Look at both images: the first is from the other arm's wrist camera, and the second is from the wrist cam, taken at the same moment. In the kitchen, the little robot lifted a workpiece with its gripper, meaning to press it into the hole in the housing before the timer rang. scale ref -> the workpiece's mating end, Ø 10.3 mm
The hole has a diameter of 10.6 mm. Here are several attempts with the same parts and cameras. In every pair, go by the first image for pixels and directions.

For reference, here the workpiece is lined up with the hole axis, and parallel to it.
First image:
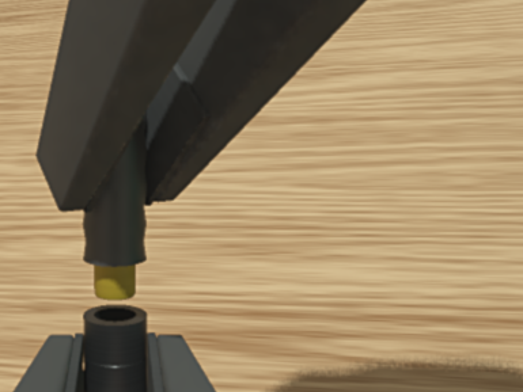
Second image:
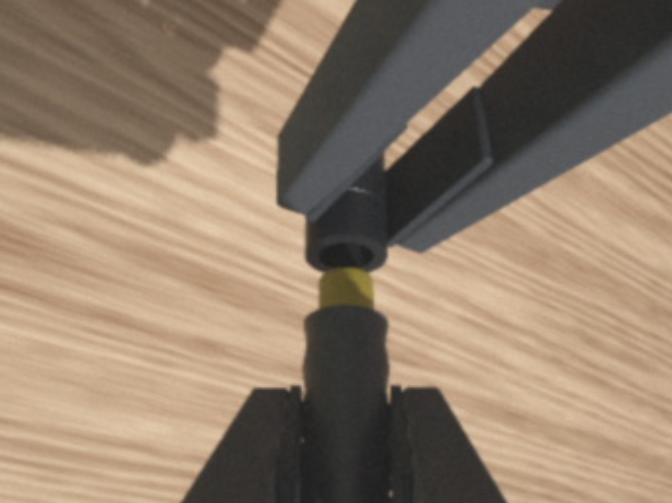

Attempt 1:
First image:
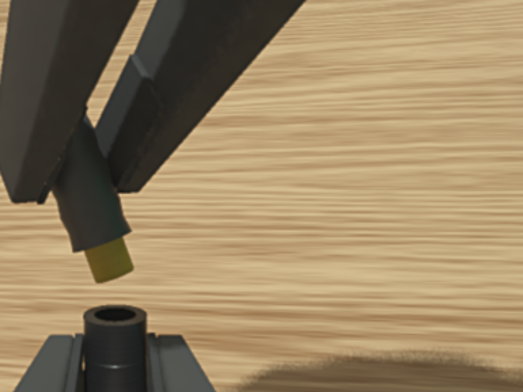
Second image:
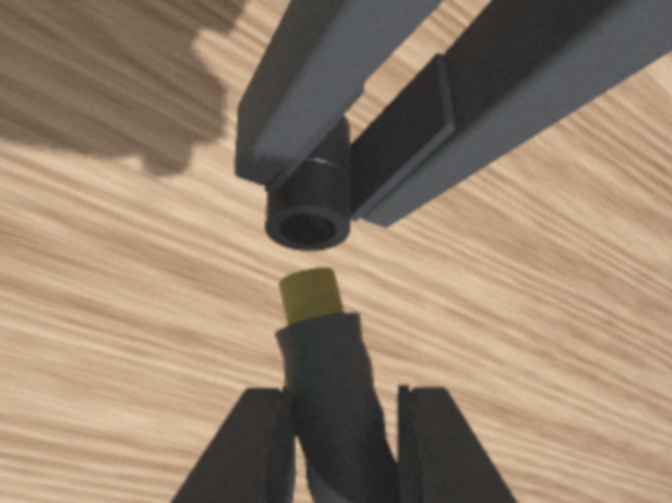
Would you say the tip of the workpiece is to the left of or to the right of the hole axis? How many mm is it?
0 mm
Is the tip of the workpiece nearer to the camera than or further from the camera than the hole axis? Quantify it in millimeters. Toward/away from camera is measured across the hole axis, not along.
0 mm
